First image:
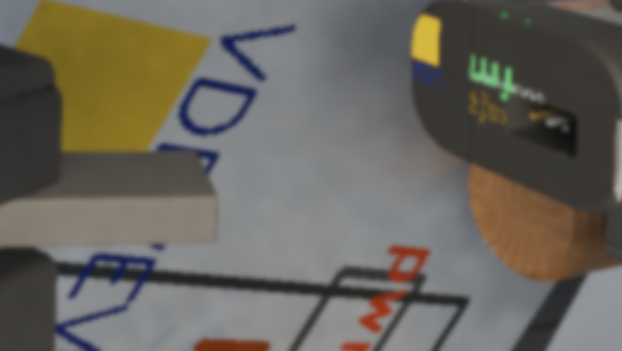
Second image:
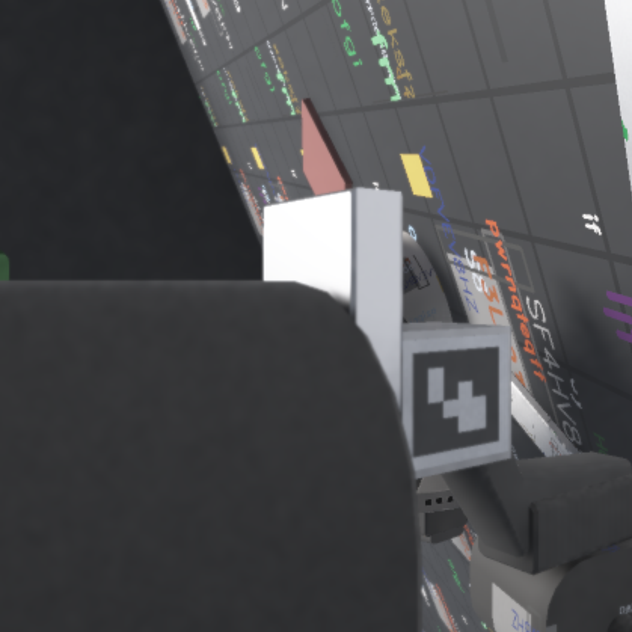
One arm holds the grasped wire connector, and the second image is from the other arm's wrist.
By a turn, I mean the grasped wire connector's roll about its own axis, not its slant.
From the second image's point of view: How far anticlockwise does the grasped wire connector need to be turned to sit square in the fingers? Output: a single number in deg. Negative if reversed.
-5
